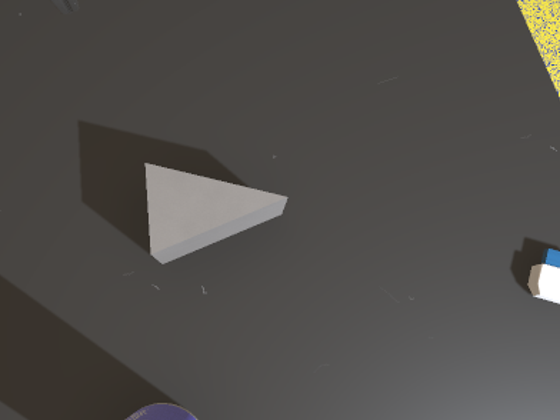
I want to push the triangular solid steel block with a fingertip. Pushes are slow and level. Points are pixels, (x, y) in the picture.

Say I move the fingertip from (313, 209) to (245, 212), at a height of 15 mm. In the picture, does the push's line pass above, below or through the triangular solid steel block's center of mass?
Through it

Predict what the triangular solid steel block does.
It slides along with almost no turn.
